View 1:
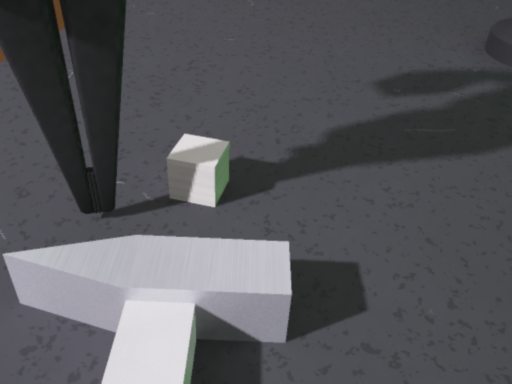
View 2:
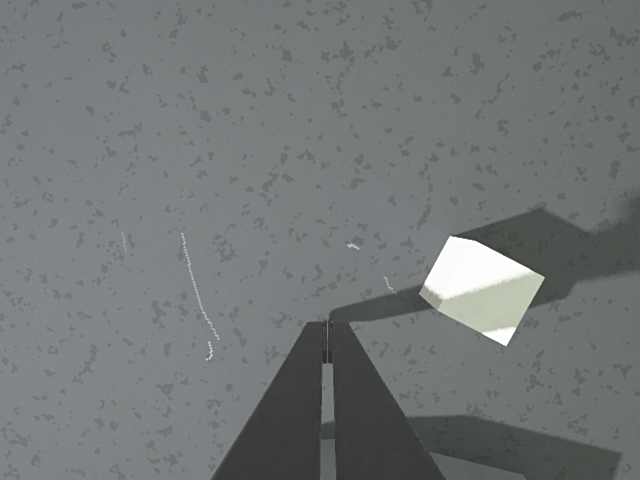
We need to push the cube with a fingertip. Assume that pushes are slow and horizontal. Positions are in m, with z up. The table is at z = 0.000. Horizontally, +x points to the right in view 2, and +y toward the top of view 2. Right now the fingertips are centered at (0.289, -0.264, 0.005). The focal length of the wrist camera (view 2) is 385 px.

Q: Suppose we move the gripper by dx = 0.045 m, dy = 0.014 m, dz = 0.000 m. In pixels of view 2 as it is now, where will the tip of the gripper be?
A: (453, 287)

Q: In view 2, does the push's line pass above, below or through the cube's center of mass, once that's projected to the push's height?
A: Through it

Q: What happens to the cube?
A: It slides along with almost no turn.
